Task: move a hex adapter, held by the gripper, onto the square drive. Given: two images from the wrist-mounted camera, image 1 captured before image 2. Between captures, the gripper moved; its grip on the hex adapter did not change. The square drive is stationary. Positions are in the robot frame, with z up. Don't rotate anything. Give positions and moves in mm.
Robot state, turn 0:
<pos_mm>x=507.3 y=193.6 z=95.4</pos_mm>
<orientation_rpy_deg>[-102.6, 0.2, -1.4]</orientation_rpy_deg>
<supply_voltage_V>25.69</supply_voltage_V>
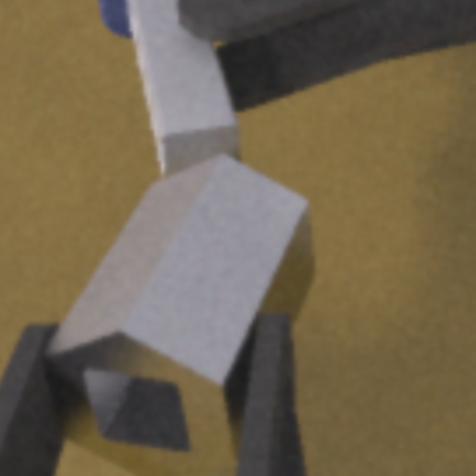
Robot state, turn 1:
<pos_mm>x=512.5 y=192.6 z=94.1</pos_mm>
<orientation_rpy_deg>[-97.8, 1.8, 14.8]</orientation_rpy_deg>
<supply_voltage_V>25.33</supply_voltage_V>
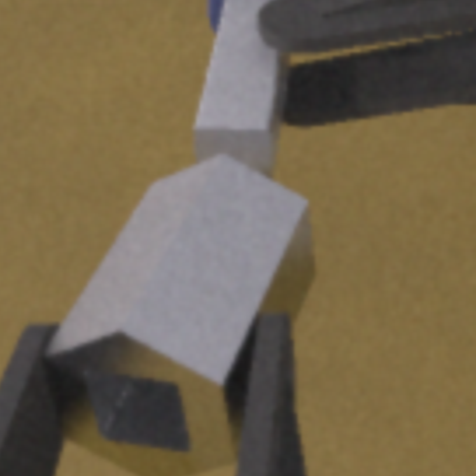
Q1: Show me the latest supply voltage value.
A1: 25.33 V
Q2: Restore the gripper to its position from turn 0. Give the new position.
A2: x=507.3 y=193.6 z=95.4
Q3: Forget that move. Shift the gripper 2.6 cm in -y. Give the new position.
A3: x=512.5 y=166.6 z=94.1
